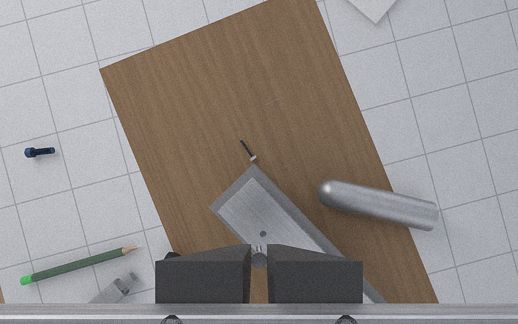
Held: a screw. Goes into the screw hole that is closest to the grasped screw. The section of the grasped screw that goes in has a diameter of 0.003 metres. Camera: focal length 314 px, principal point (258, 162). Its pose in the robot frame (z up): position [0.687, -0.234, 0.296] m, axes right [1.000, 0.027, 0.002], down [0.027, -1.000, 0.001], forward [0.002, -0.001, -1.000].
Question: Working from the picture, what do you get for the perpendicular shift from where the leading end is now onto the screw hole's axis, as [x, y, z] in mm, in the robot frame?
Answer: [2.6, -0.7, 0.0]
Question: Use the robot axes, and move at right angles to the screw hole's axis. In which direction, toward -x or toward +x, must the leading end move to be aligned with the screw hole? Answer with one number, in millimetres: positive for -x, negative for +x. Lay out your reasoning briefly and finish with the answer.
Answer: Move to the right ≈ 2.5 mm, along [1.00, 0.03, 0.00]
Move toward the bottom of the picture ≈ 0.8 mm, along [0.03, -1.00, 0.00]
x: 2.5 × 1.0 + 0.8 × 0.03 = 2.5 mm
Answer: -2.5
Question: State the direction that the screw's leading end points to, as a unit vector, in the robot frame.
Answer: [0.00, 0.00, -1.00]
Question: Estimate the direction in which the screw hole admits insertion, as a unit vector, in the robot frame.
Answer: [0.00, 0.00, -1.00]
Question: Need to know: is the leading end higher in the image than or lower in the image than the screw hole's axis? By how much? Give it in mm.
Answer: higher, 0.8 mm
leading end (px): (259, 246)
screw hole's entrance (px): (263, 234)
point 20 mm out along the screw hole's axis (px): (263, 242)
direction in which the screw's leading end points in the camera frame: [0.00, 0.00, 1.00]
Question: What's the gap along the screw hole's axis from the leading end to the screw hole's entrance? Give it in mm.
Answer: Hard to tell from nearly end-on: probably 21 to 41 mm. A look from the side would settle it.
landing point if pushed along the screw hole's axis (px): (258, 232)
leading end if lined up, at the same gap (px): (264, 248)
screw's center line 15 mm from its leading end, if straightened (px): (259, 255)
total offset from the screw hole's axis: 2.7 mm
